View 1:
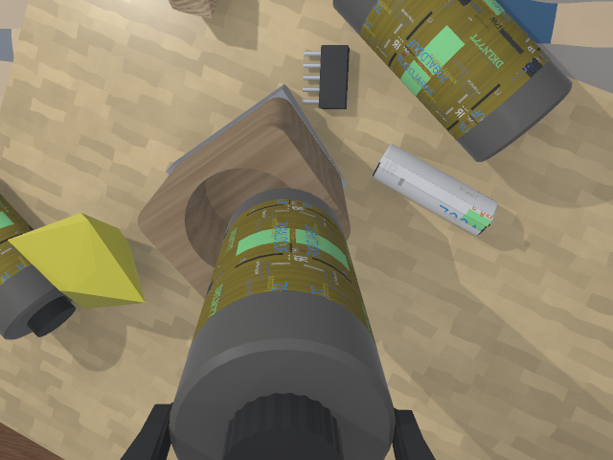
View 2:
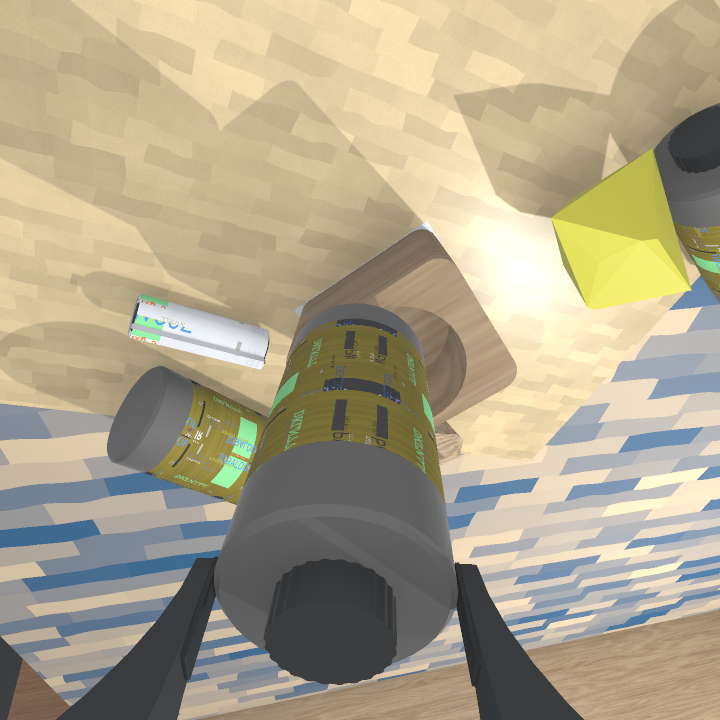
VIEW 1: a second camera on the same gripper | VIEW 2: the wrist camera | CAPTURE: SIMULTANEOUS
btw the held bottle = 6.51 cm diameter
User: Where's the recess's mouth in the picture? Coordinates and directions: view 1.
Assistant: [245, 226]

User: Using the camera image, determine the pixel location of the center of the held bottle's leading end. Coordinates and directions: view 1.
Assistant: [284, 243]

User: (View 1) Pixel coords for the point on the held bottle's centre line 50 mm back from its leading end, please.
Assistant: [284, 289]

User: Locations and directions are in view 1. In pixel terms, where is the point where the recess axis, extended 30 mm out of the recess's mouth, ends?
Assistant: [238, 252]

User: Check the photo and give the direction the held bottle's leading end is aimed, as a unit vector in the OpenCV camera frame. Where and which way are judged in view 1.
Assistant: [-0.04, -0.38, 0.93]

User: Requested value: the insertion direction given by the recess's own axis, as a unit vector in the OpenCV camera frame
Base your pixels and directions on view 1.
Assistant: [0.00, -0.44, 0.90]

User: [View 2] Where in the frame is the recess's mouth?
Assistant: [400, 369]

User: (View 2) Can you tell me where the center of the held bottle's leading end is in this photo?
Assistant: [357, 363]

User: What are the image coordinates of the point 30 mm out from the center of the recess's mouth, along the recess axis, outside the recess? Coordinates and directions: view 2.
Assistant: [404, 397]

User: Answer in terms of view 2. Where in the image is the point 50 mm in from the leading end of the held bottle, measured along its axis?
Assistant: [351, 421]

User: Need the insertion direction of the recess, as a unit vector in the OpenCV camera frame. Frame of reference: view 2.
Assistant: [0.00, -0.41, 0.91]

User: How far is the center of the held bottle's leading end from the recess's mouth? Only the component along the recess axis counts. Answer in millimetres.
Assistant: 7.3 mm

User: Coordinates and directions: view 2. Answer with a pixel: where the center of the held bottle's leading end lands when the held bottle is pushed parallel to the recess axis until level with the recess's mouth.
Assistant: [357, 357]

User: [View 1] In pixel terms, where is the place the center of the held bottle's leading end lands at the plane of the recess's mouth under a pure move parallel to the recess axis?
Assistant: [285, 237]

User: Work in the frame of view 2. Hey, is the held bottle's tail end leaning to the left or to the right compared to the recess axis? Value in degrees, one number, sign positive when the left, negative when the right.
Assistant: 3

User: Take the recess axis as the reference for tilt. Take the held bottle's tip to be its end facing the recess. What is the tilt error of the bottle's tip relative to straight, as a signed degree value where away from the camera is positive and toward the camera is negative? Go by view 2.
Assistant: -3°

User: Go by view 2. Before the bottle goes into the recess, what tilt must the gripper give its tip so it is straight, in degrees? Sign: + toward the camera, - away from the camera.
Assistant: -3°

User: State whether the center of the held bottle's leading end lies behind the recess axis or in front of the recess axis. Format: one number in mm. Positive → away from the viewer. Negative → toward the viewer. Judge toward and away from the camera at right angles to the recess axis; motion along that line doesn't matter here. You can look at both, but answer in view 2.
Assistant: -8.7

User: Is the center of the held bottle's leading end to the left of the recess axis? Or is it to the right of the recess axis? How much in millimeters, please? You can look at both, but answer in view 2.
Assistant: Left, 21.2 mm

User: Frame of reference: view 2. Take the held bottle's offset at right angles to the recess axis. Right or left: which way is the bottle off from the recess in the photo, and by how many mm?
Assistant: Left, 21.2 mm
